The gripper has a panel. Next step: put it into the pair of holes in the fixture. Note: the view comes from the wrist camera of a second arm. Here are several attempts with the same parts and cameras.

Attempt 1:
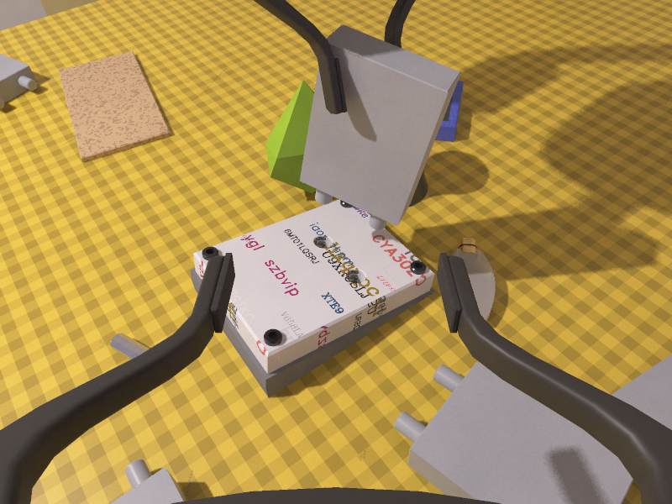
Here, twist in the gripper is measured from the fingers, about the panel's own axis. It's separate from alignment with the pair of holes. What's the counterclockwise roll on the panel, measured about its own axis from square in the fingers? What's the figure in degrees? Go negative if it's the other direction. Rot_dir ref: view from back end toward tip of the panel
29.9
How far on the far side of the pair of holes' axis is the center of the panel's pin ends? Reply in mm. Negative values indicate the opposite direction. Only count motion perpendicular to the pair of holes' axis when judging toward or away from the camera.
5.5
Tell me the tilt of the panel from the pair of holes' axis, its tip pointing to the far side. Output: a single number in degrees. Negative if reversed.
5.7

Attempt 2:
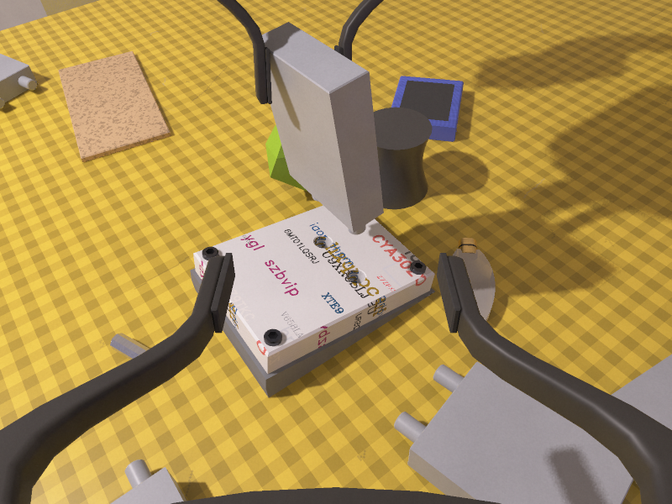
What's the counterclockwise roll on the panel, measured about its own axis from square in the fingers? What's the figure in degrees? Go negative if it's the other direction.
23.4
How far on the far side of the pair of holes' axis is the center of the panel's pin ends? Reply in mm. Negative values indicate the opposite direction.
1.2
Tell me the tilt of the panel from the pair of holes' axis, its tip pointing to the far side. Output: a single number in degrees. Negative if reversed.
8.9

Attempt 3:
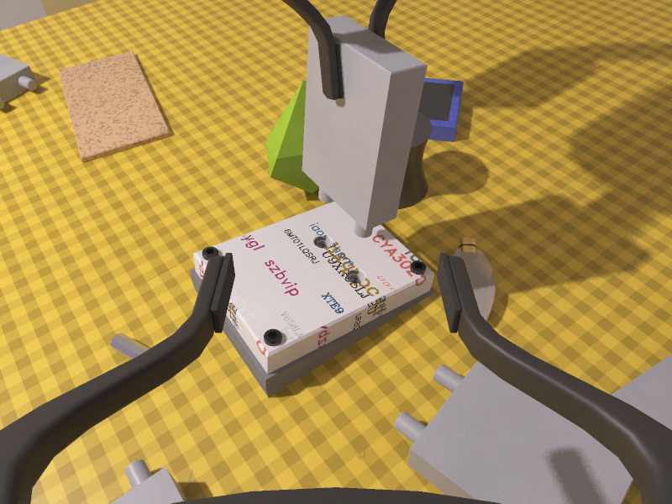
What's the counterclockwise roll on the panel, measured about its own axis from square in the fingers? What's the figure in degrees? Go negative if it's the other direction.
0.0
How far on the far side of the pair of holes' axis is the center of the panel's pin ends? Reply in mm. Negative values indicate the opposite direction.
0.0
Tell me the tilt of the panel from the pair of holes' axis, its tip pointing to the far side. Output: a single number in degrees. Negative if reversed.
0.0

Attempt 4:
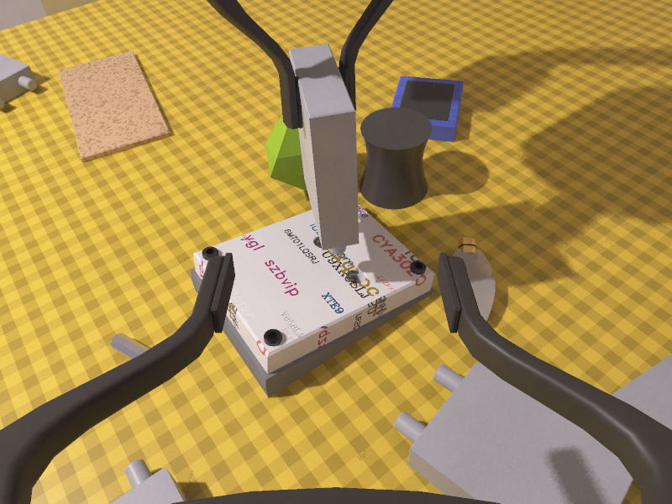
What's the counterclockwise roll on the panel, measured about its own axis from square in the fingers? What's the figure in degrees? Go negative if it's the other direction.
-23.6
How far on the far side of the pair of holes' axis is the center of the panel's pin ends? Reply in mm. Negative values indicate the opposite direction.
4.7
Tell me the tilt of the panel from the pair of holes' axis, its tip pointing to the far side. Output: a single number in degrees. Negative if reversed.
5.9

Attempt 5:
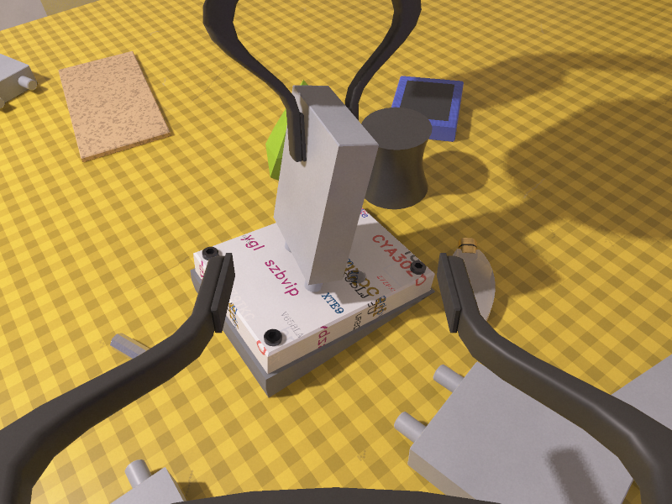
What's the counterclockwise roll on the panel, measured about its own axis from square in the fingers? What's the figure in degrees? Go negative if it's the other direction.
0.1
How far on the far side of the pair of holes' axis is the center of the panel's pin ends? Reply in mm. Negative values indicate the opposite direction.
-8.0
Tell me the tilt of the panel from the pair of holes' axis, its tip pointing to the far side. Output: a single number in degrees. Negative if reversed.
-3.9

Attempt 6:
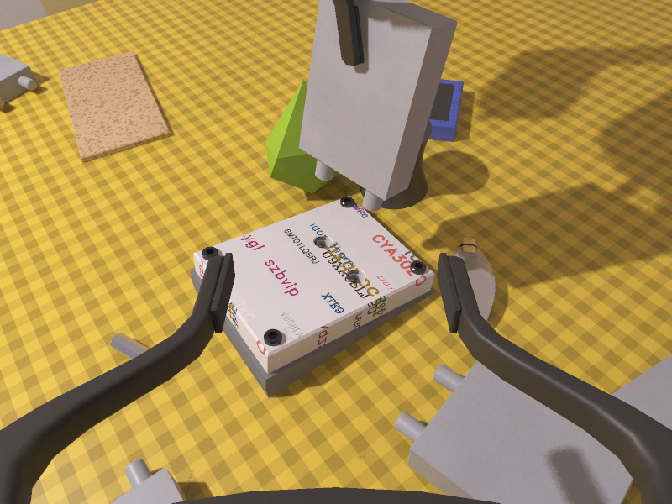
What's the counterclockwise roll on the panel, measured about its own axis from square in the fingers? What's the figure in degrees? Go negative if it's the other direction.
-0.1
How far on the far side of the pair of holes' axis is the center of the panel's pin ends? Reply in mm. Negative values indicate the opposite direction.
0.4
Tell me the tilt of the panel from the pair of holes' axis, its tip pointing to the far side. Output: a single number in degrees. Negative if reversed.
-3.8

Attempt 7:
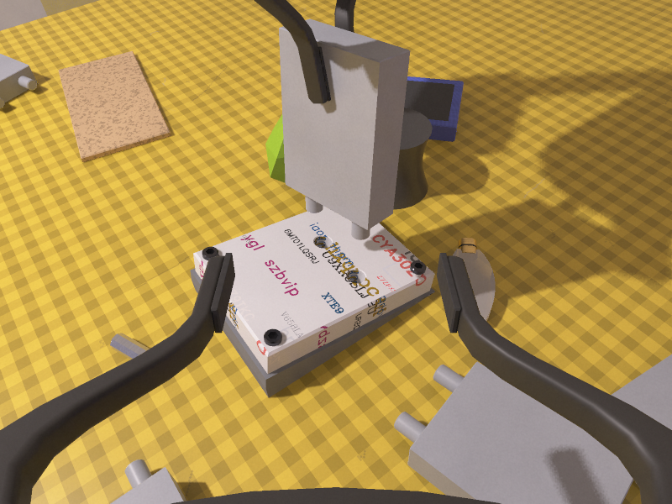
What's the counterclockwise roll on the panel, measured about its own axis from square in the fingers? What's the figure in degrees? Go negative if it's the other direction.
-11.8
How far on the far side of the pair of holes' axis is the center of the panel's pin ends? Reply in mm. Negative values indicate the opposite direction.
-6.0
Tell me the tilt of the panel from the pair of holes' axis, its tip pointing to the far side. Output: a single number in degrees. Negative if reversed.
-3.8

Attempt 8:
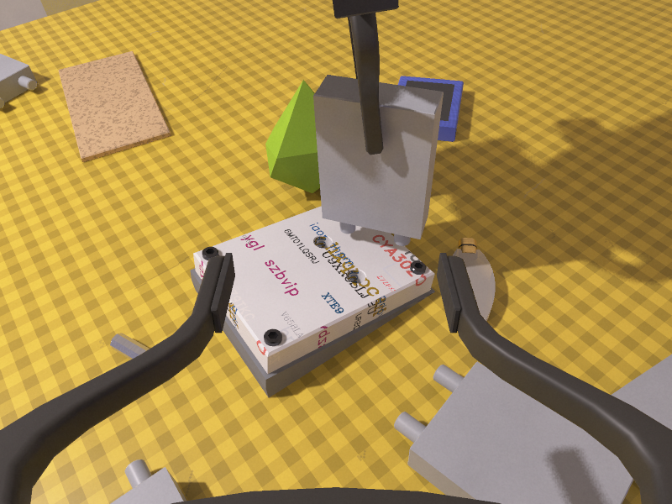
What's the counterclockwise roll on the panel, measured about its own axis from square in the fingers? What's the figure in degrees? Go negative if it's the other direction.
-21.4
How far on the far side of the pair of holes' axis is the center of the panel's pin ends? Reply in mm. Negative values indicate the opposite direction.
12.3
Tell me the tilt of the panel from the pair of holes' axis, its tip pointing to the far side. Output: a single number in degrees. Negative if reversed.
5.6
